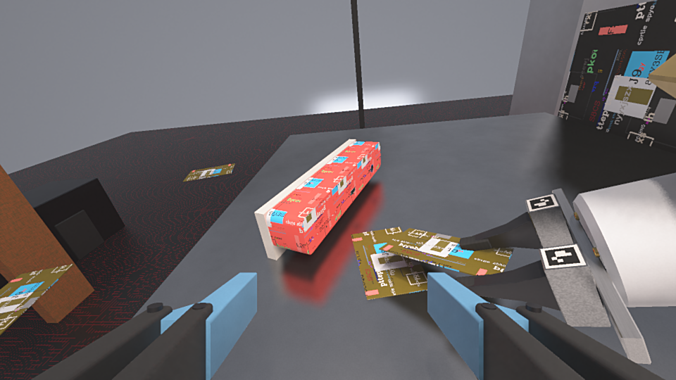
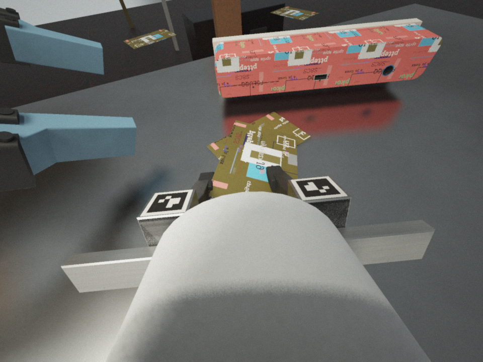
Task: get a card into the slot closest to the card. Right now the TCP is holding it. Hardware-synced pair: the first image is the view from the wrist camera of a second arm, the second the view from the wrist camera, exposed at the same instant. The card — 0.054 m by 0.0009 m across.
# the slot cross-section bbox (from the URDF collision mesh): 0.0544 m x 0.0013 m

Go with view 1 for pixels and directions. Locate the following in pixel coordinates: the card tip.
[395, 237]

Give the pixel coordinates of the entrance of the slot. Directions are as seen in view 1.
[325, 223]

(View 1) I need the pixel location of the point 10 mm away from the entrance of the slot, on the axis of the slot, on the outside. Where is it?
[334, 225]

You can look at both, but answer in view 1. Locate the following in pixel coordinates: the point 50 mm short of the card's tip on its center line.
[452, 251]

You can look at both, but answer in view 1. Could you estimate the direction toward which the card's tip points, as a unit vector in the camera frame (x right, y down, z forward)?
[-0.74, -0.08, 0.66]

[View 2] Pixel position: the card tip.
[265, 128]

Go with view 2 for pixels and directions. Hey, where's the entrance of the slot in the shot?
[253, 83]

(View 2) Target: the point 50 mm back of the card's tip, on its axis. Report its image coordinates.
[259, 166]

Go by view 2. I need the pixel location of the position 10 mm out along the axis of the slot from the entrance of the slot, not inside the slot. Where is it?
[254, 88]

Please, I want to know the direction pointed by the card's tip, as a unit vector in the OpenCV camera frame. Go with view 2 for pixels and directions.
[0.17, -0.70, 0.69]

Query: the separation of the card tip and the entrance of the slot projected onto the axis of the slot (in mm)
69.1 mm

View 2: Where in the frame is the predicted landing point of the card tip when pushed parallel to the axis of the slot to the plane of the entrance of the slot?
[256, 86]

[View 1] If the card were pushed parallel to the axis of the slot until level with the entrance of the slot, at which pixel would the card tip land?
[327, 225]

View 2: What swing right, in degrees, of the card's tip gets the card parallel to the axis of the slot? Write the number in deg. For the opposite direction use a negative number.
-12

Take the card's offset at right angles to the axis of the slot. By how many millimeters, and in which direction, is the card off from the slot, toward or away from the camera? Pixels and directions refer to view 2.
4.3 mm away from the camera

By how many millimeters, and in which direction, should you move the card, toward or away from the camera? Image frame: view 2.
4.3 mm toward the camera

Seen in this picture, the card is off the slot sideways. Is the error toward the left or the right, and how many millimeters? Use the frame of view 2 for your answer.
Toward the right, 2.1 mm

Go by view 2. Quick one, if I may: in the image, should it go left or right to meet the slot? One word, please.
left

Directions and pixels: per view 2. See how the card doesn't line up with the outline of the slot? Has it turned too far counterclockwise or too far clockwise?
clockwise

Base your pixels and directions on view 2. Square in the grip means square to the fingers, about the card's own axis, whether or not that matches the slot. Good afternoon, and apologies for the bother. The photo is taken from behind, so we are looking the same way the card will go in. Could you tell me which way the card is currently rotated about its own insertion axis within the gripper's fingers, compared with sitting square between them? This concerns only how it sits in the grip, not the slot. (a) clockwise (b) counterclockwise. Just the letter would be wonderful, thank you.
a

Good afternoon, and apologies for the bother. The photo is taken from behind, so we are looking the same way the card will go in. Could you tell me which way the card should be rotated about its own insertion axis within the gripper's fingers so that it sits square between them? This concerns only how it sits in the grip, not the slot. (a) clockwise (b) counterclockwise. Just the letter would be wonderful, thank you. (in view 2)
b

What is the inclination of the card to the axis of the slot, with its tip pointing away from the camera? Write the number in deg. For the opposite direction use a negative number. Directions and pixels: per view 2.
11

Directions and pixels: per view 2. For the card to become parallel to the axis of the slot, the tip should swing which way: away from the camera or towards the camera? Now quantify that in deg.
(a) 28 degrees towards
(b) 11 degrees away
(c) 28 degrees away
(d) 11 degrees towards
d
